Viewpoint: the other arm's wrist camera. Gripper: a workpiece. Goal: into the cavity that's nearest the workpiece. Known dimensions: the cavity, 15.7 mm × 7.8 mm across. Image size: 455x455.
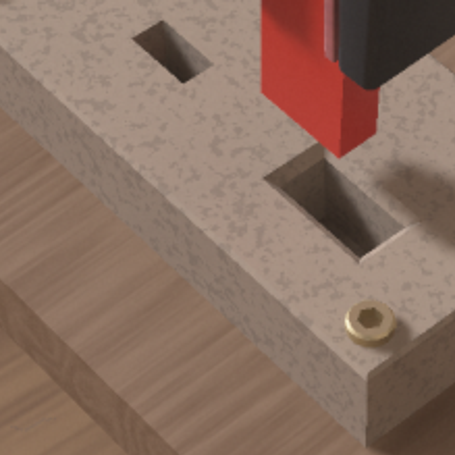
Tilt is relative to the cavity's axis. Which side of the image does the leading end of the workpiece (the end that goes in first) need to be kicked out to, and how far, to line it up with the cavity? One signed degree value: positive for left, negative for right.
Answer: -2°

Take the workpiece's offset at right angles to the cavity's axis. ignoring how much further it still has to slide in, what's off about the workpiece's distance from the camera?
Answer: it's too far

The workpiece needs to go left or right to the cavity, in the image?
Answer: Right
